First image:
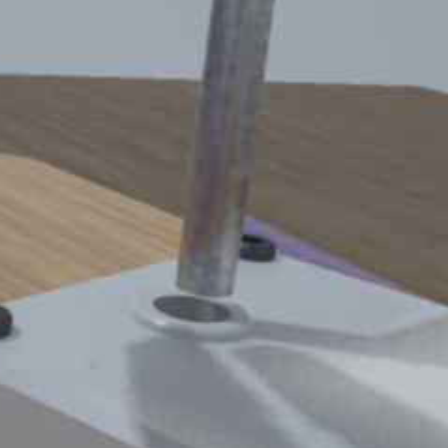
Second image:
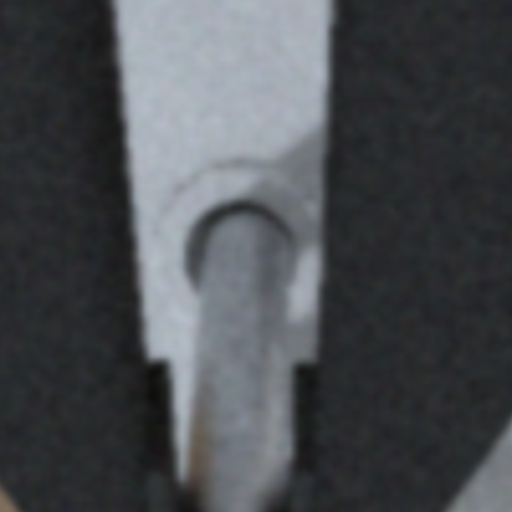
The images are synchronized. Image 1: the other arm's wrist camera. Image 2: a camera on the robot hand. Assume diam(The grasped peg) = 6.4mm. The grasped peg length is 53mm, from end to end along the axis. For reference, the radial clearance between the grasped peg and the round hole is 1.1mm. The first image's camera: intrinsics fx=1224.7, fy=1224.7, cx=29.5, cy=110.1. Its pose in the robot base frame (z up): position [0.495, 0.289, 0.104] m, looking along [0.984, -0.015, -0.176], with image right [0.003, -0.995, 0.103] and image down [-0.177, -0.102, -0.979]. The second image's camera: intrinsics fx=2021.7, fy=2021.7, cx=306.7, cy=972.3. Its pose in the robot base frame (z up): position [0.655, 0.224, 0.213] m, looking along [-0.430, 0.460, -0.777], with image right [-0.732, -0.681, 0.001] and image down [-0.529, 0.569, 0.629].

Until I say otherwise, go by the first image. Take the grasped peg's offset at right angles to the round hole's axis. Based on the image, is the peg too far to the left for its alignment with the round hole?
No
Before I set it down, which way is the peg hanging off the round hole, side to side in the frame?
Right
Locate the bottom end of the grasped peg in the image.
[204, 287]
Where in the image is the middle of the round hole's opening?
[192, 308]
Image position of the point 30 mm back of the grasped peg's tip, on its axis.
[241, 13]
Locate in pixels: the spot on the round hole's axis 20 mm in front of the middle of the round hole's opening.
[215, 129]
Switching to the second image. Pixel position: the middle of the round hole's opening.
[240, 258]
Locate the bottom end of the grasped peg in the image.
[247, 257]
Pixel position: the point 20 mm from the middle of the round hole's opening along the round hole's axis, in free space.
[233, 364]
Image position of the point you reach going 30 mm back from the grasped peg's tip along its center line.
[238, 429]
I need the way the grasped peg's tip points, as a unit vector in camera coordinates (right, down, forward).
[-0.01, -0.63, 0.78]
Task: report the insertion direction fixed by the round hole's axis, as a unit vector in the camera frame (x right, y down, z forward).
[0.00, -0.63, 0.78]
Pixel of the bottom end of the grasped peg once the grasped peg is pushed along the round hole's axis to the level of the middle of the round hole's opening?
[247, 245]
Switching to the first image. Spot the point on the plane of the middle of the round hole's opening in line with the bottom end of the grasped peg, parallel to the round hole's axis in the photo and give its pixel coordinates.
[201, 308]
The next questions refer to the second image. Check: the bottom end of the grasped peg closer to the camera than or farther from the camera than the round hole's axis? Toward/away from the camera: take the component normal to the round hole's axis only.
closer
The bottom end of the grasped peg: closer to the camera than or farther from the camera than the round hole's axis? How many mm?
closer, 1.0 mm
